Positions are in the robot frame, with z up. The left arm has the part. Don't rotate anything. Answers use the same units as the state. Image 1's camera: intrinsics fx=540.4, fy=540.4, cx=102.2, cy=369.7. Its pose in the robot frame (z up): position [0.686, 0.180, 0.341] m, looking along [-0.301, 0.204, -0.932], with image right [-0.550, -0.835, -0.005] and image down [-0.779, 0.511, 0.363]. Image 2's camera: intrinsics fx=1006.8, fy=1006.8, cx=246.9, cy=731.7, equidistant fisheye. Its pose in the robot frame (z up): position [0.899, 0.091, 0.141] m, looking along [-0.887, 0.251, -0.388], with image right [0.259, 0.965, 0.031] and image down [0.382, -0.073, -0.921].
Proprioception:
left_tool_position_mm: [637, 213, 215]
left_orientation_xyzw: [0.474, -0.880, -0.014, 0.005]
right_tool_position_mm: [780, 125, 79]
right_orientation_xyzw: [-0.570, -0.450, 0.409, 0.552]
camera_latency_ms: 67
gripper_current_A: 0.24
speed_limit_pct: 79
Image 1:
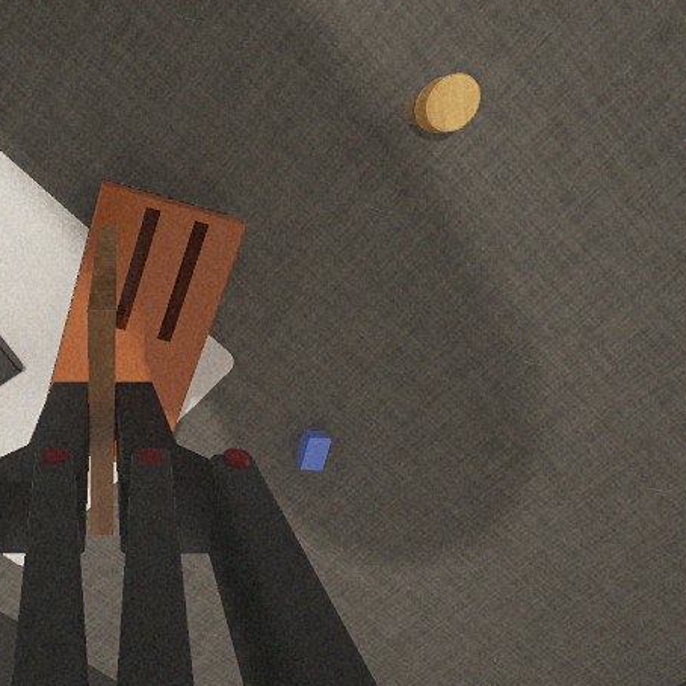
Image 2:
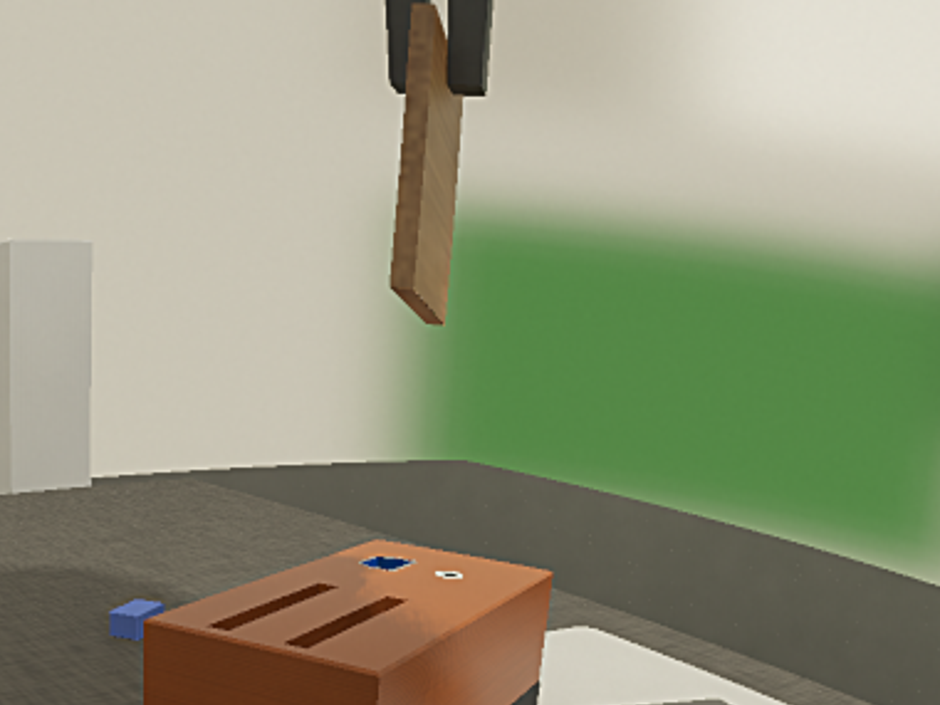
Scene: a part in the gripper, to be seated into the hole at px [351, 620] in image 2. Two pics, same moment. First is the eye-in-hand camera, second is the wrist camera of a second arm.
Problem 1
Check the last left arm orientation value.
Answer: [0.474, -0.880, -0.014, 0.005]
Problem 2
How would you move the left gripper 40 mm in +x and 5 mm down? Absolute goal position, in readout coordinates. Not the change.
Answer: [677, 213, 210]
